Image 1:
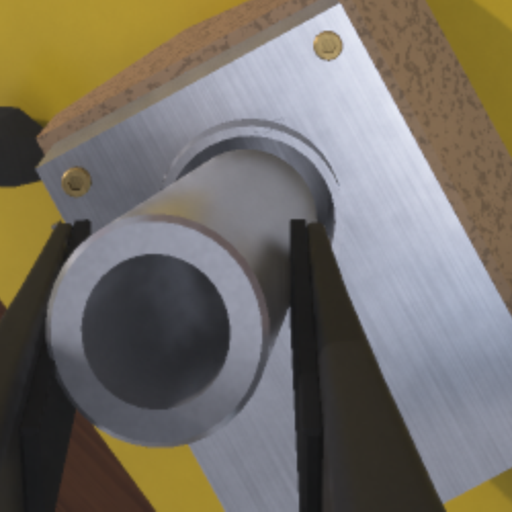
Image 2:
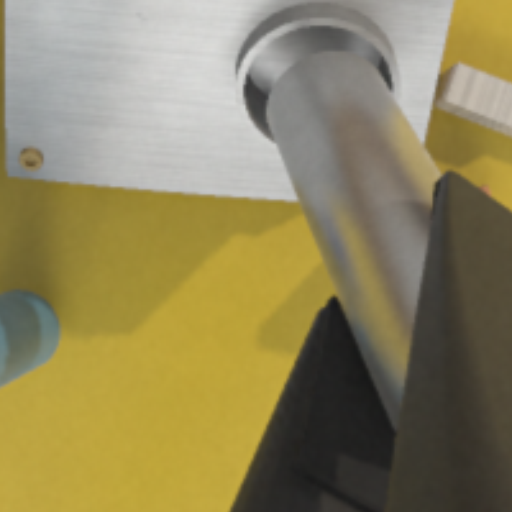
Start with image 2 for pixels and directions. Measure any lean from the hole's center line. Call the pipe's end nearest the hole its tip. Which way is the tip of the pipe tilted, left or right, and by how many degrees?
Left, 10 degrees
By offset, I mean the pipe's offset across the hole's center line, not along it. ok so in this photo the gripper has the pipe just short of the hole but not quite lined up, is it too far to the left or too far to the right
too far to the right
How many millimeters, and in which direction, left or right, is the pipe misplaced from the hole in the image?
1 mm, right
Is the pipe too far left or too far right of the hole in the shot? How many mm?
Right, 1 mm
